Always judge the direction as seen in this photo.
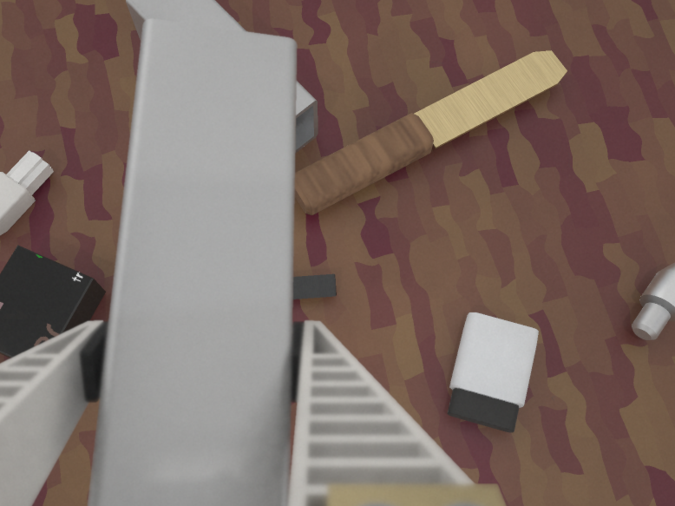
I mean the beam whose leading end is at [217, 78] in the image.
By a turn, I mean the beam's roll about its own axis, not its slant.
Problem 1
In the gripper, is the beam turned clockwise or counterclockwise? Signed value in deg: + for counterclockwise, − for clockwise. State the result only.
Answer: -11
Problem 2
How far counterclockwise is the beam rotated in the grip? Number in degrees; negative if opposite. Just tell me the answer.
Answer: -11
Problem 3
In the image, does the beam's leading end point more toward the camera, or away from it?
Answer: Away
